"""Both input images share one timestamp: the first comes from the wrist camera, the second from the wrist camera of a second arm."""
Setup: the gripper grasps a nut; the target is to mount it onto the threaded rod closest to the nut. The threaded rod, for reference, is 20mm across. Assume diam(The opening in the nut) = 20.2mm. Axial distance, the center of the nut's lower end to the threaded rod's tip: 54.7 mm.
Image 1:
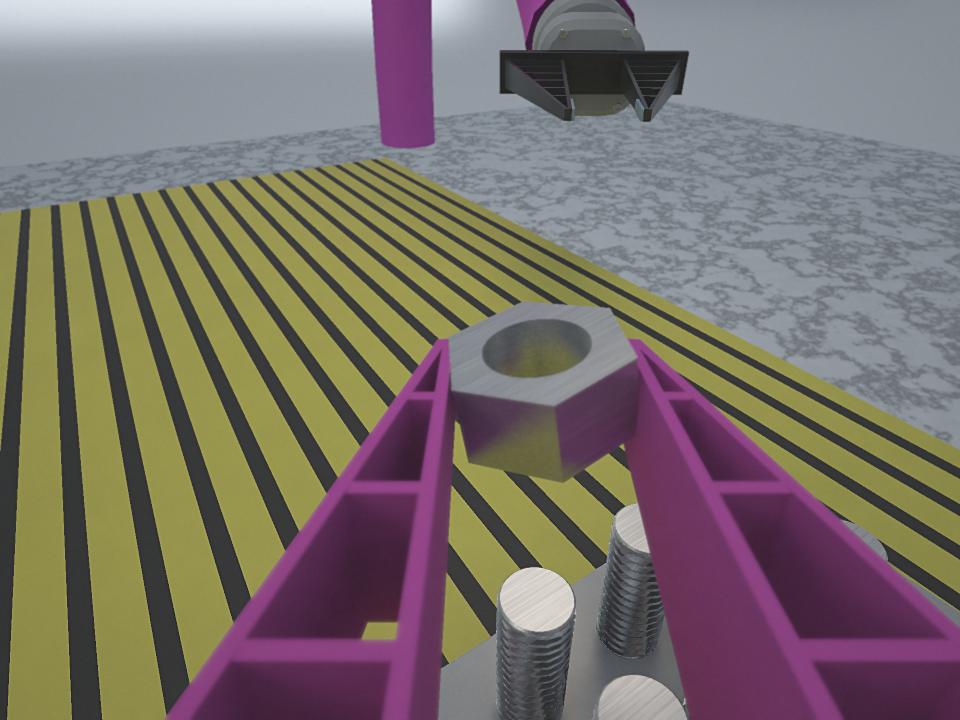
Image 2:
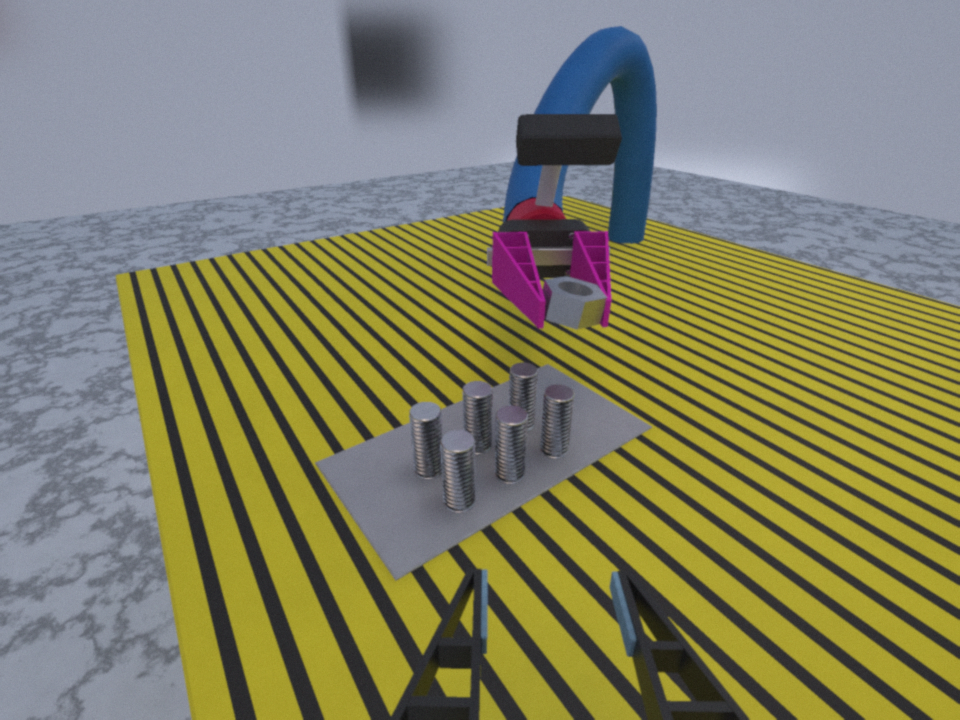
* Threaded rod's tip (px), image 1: (536, 597)
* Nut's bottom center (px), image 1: (545, 418)
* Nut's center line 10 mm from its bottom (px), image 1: (540, 377)
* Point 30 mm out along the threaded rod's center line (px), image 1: (543, 511)
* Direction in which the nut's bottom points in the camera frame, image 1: [0.15, 0.83, 0.53]
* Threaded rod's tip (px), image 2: (559, 392)
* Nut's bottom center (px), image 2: (568, 315)
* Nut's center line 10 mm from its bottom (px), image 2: (572, 299)
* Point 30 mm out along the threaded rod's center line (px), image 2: (563, 351)
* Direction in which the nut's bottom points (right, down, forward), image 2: [-0.15, 0.86, 0.49]
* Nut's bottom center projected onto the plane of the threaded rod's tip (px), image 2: (560, 392)
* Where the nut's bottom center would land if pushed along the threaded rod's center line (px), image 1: (533, 594)
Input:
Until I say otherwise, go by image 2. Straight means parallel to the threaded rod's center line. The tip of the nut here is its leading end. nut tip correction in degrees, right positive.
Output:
9
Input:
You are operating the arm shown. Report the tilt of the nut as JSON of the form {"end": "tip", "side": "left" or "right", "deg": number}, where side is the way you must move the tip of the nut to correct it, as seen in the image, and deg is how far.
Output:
{"end": "tip", "side": "right", "deg": 9}
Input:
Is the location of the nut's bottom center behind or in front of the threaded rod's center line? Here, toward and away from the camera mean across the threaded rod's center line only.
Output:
In front
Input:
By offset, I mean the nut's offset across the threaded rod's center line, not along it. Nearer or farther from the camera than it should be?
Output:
nearer
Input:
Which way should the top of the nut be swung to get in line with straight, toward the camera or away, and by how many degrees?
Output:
Toward the camera, 2°
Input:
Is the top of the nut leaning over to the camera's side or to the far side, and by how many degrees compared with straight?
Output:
To the far side, 2 degrees.
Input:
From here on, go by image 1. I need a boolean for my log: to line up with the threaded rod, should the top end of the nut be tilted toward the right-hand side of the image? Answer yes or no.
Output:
yes
